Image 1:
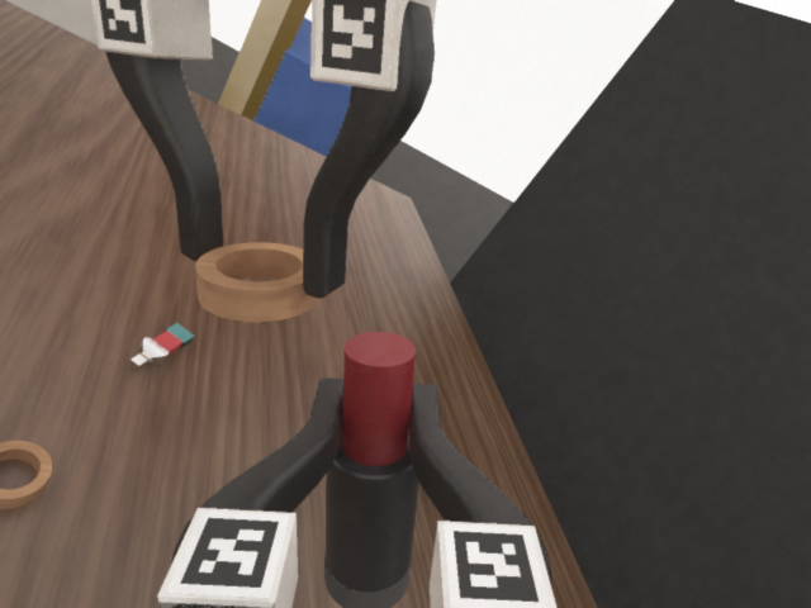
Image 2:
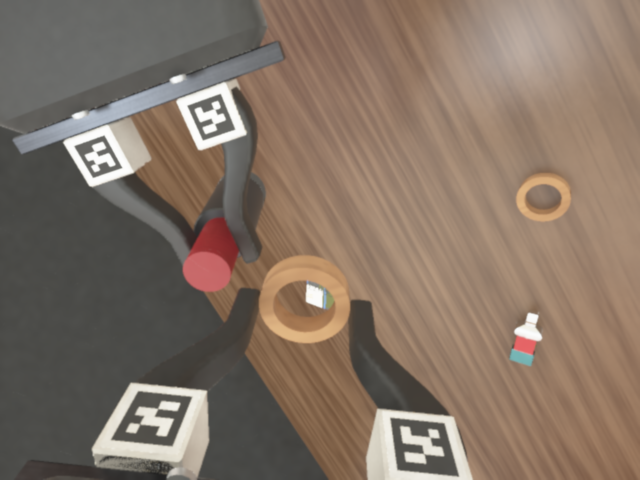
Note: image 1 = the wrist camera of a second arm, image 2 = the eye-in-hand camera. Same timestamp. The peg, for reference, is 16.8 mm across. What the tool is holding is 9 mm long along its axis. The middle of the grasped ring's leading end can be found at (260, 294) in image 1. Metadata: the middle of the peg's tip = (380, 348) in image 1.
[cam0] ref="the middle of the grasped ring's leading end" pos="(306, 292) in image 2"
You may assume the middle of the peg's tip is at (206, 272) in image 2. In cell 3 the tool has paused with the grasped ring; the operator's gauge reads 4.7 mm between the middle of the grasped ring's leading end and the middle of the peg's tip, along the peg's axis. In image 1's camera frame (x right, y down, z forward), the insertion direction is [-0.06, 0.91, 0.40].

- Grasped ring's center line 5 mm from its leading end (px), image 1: (260, 276)
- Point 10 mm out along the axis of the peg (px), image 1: (382, 309)
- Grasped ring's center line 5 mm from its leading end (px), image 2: (305, 301)
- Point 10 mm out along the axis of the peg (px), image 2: (199, 288)
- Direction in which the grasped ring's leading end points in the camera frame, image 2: [0.05, -0.44, 0.90]
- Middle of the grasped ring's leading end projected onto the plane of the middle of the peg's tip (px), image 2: (306, 284)
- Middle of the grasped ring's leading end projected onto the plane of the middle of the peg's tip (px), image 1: (261, 310)

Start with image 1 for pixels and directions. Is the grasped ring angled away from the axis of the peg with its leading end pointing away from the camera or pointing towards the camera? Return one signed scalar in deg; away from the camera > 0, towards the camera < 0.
3

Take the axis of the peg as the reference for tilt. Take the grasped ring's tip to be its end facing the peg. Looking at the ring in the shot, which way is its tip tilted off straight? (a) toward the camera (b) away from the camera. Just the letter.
b

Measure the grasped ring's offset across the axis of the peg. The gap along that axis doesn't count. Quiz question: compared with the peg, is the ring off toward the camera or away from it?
Away from it

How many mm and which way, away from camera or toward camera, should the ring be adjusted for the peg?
20.8 mm toward the camera.

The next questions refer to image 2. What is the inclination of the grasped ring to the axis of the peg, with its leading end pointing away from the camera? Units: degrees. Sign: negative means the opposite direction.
1

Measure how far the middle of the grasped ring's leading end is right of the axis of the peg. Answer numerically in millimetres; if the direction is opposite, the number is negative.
35.5

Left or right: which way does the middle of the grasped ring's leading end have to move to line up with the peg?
Left
